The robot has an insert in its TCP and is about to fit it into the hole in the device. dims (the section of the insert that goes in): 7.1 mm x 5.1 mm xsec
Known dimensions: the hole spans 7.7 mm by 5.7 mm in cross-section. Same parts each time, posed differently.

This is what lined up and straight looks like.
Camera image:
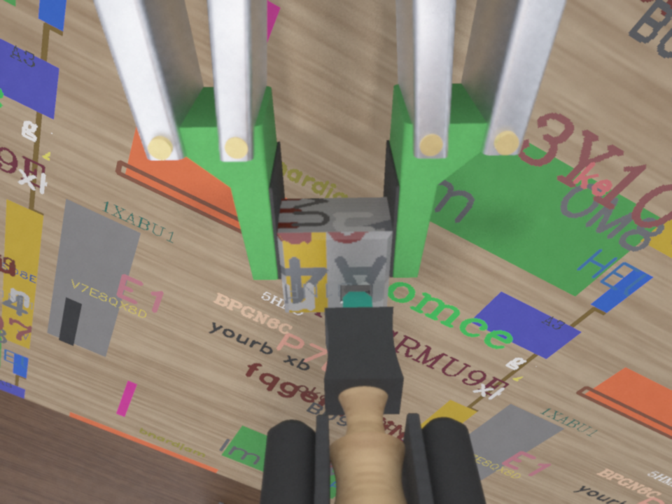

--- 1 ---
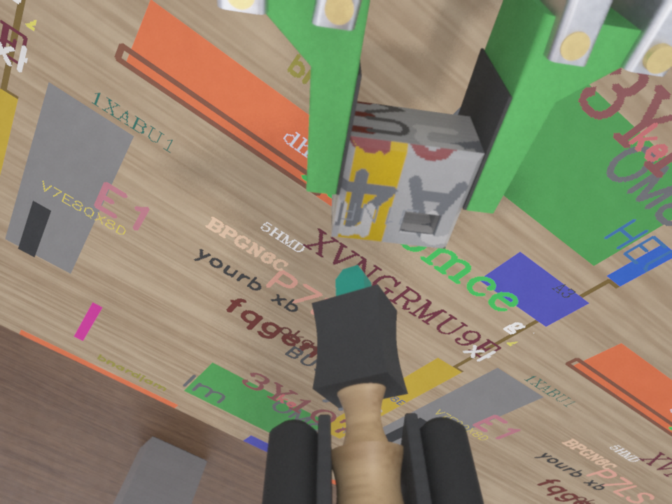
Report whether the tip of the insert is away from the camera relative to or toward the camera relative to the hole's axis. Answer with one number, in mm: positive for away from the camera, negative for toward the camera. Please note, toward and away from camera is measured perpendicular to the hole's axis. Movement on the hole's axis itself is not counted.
12
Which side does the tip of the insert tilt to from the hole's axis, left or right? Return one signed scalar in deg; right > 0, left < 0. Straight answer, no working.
-1
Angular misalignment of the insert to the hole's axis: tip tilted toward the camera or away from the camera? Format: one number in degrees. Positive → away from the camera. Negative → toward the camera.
-9

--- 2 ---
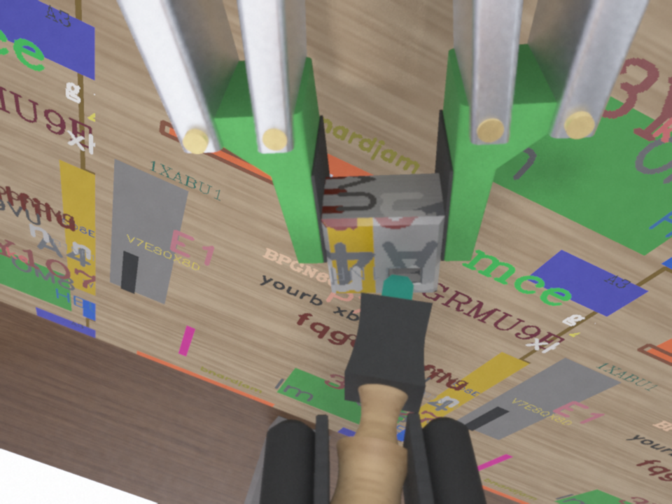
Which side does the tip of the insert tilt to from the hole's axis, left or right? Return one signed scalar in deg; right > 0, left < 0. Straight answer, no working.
8
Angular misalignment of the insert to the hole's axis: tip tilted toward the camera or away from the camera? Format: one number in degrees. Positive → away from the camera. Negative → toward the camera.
0

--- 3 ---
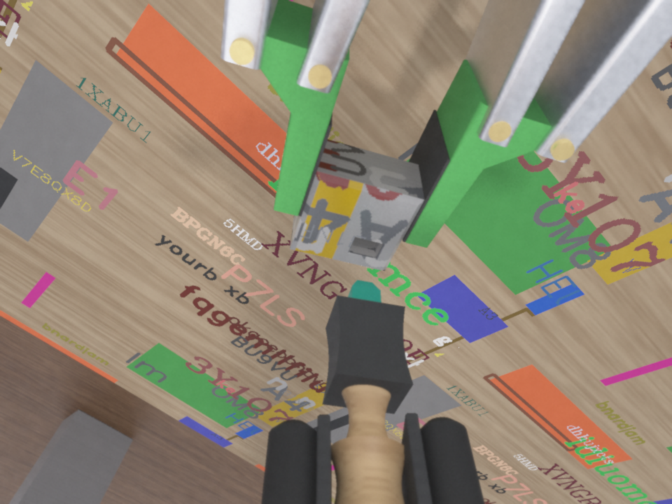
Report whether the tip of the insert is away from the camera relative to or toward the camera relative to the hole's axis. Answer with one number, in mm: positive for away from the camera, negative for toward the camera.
2
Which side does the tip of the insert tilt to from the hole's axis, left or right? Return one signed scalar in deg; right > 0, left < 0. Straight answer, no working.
0
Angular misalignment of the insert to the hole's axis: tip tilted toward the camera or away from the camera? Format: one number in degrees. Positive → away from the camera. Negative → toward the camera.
0

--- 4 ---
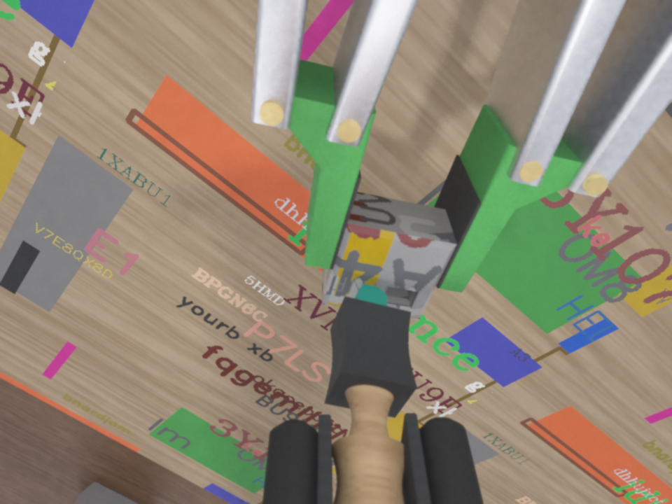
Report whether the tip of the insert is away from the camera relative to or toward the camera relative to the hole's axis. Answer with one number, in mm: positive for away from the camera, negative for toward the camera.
-5
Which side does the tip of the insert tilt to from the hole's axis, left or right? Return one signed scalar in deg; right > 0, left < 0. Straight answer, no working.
4
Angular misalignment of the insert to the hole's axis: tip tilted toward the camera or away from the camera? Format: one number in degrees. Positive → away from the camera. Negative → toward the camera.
-3

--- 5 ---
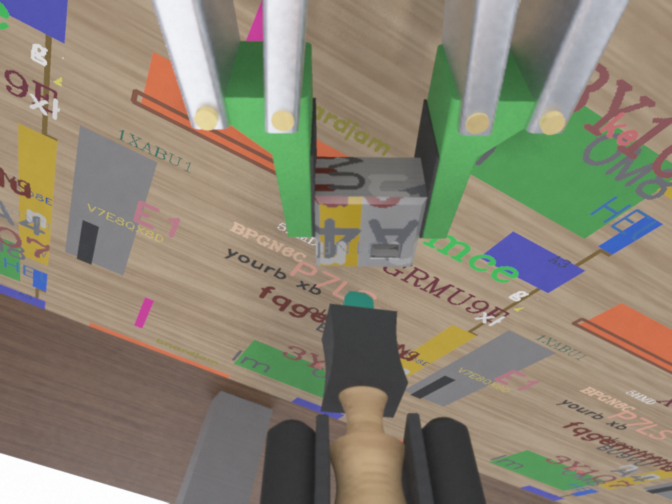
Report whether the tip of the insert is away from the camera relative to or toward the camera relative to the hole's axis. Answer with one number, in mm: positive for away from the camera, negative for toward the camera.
2
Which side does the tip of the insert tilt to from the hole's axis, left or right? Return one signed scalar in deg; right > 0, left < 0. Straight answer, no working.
-2
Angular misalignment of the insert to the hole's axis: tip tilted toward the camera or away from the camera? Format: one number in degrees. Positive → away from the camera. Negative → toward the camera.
11

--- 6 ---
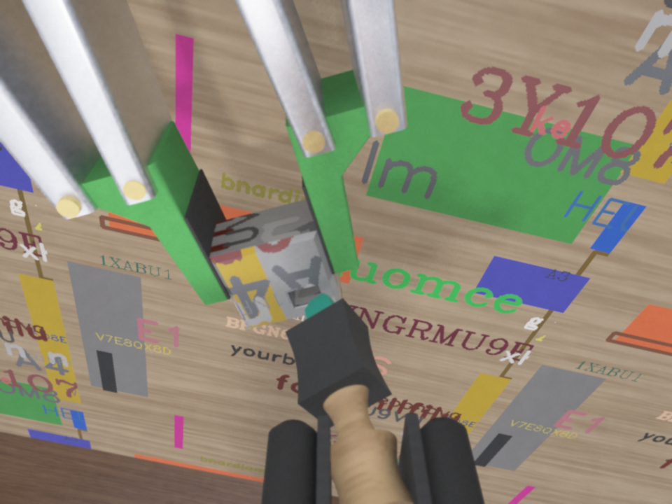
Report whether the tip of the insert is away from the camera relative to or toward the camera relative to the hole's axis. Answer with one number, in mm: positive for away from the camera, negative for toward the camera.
-1
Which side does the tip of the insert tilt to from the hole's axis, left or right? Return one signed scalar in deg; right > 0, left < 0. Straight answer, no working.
-8
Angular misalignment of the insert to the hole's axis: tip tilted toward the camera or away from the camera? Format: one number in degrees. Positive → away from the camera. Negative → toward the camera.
1
